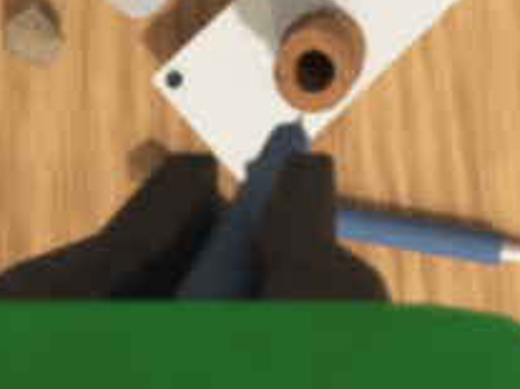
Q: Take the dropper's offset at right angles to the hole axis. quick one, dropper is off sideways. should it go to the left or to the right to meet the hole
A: to the right
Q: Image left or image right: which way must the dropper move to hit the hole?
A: Image right
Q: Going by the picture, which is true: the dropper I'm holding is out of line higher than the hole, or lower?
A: lower
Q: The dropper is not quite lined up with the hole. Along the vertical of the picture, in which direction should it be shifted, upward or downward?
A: Upward
